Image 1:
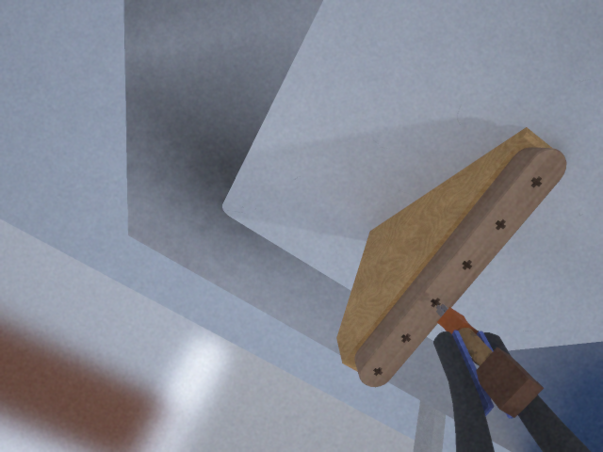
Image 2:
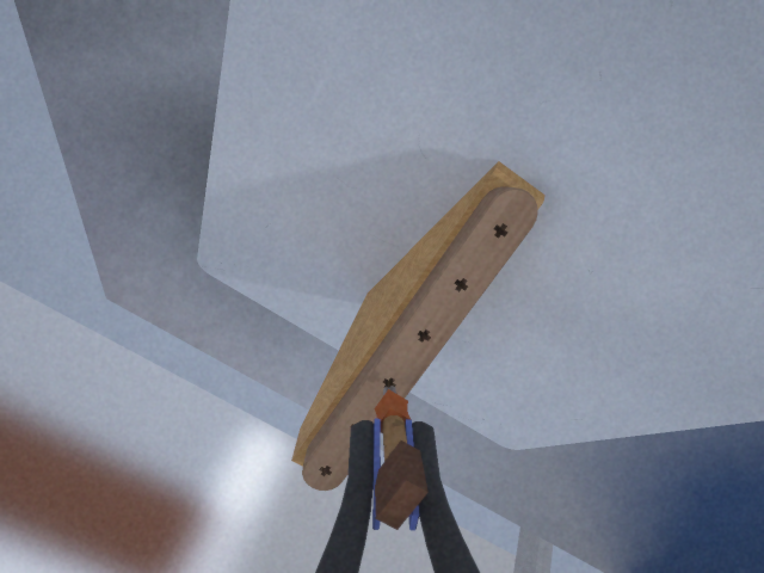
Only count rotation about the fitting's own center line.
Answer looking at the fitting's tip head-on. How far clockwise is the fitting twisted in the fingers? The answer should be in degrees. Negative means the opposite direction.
-31
